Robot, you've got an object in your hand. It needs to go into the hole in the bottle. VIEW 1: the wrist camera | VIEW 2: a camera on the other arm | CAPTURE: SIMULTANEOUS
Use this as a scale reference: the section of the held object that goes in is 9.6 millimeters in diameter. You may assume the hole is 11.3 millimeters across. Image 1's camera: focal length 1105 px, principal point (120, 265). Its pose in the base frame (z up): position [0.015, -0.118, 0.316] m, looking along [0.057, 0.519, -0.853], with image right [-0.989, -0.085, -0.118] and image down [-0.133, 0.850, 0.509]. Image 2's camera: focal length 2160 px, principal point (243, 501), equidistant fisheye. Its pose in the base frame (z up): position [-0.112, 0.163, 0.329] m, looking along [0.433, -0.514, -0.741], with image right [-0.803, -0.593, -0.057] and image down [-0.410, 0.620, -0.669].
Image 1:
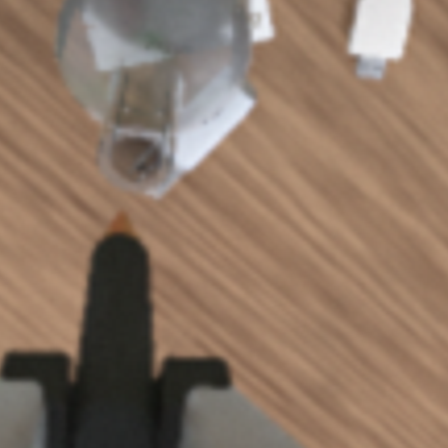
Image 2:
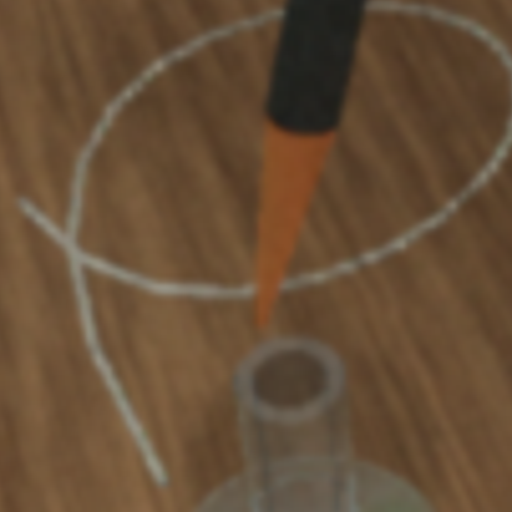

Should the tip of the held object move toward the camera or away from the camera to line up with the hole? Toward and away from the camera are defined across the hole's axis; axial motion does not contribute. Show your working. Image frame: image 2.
Image 2: tip at (259, 323), hole at (289, 378)
Image 1: tip at (121, 214), hole at (135, 159)
Let g be the gap along the axis, d the offset away from image 2's camera, and s the offset to the right in image 2
s ≈ -3.4 mm
In image 2 it looks 8.2 mm out along the axis: 0.64 g + 0.77 d + 0.01 s = 8.2
In image 1 it looks 11.4 mm out along the axis: 0.53 g - 0.62 d - 0.59 s = 11.4
Solving: g = 15.3 mm, d = -2.0 mm
Answer: away
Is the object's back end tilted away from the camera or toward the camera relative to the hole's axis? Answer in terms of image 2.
away
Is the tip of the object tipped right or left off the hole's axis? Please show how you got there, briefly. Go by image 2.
Tip at (259, 323)
30 mm back along its center line: (297, 141)
If it were straight, that would be at (240, 175)
The difference has a component of 61.3 px right
At about 7.54 px/mm, that's 61.3 / 7.54 = 8.1 mm
Its back end leans asin(8.1 / 30) = 16° that way, so its tip points left
Answer: left
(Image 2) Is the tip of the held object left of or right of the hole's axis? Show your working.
Tip at (259, 323), hole at (289, 378)
Gap along the axis ≈ 15.5 mm
Pushed straight in, it lands at (268, 392)
Its miss has a component of 23.0 px left
Scale that way ≈ 6.78 px/mm
Offset = 23.0 / 6.78 = 3.4 mm
Answer: left
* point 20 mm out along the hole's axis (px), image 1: (127, 212)
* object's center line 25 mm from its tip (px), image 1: (120, 247)
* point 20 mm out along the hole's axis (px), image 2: (279, 289)
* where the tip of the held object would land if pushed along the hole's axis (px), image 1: (128, 173)
